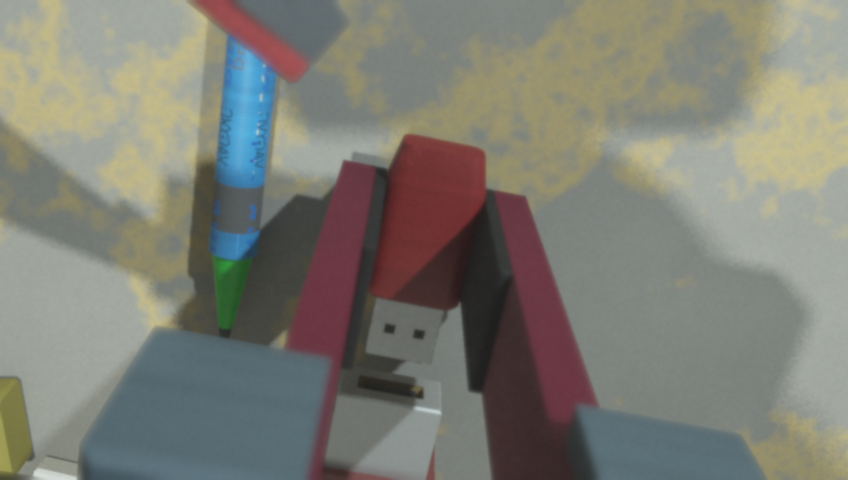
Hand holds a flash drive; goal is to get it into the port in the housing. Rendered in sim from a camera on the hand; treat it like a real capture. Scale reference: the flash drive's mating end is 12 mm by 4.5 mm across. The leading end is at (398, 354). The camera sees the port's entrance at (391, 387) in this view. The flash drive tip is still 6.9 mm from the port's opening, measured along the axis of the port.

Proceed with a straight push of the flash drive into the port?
Yes. It's lined up and straight, so push it straight in.
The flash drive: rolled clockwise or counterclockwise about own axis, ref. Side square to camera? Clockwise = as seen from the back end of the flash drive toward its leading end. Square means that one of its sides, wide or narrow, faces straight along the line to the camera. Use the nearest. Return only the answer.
counterclockwise
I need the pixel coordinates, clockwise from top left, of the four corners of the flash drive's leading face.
(366, 342), (430, 354), (431, 366), (364, 353)
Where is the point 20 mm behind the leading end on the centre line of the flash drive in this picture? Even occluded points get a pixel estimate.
(420, 252)
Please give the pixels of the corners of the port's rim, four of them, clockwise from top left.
(359, 374), (423, 386), (423, 399), (357, 387)
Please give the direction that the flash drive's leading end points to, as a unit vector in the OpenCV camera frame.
[-0.20, 0.92, 0.34]
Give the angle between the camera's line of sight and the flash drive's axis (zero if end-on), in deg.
63
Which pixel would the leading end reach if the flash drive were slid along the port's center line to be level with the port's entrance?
(391, 387)
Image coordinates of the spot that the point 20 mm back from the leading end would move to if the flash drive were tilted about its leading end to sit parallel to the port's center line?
(420, 252)
